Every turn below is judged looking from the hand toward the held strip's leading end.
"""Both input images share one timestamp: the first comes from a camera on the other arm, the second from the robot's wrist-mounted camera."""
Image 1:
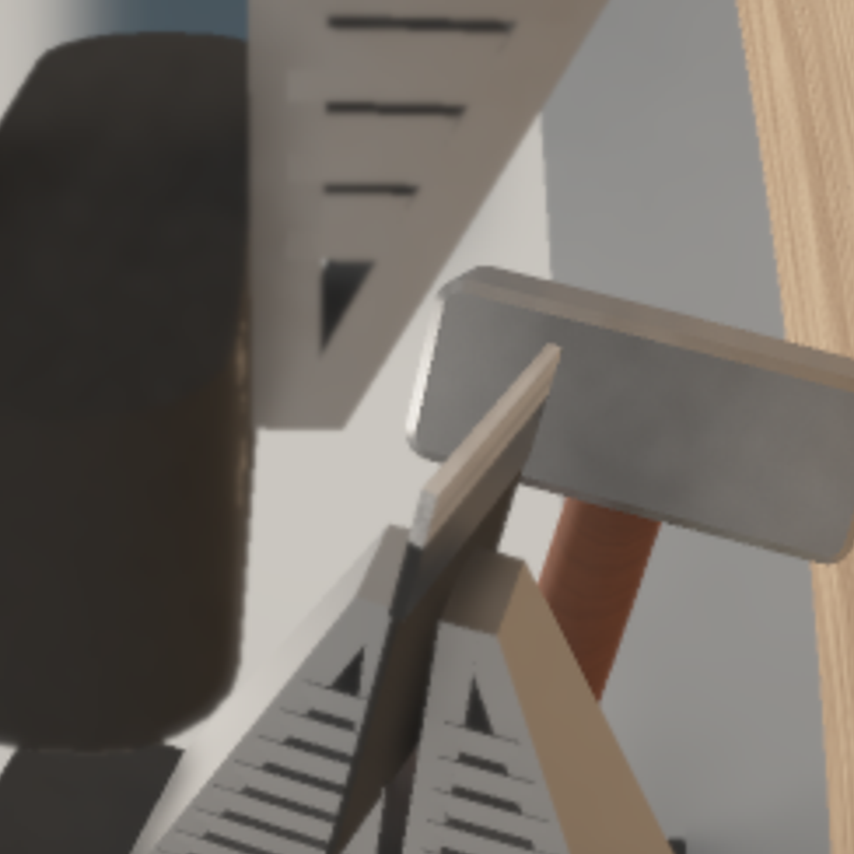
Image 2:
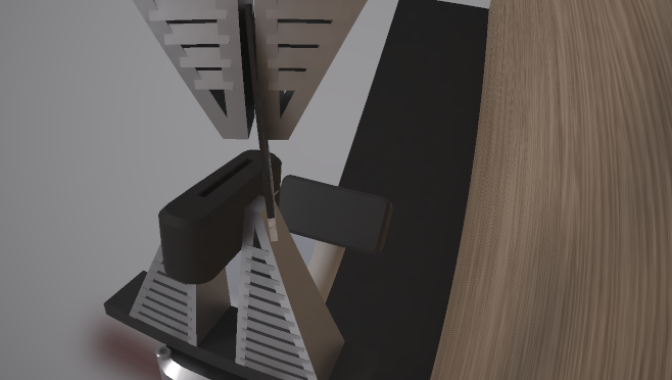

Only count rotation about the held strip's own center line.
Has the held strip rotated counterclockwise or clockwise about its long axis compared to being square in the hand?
Counterclockwise
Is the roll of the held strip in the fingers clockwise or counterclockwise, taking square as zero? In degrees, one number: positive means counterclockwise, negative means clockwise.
7
